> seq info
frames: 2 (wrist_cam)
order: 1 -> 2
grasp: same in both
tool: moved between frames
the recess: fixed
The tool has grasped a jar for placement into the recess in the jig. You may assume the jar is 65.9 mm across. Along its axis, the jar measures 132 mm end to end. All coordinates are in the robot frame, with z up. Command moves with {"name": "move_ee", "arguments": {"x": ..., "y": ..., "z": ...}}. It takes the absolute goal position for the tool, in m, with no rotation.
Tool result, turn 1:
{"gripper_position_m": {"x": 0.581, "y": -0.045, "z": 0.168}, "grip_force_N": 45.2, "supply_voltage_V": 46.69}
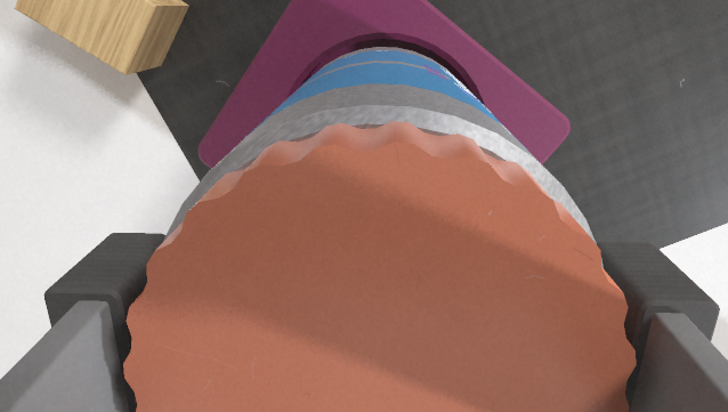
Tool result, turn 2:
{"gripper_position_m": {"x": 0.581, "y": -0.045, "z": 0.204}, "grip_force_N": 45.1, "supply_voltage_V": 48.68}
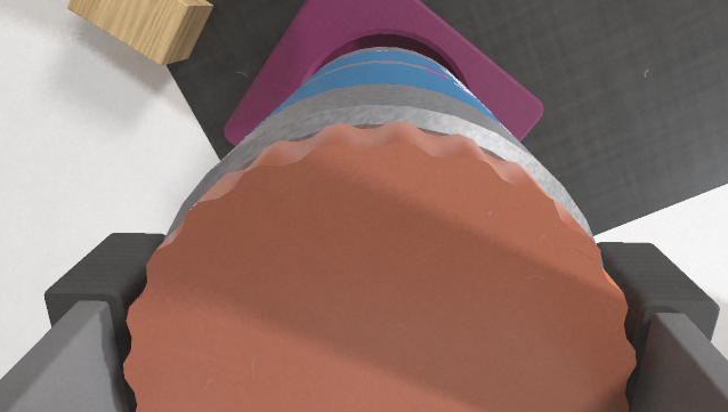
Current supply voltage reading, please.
48.68 V

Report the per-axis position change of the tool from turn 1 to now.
{"x": 0.000, "y": 0.000, "z": 0.036}

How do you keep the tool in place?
{"name": "move_ee", "arguments": {"x": 0.581, "y": -0.045, "z": 0.204}}
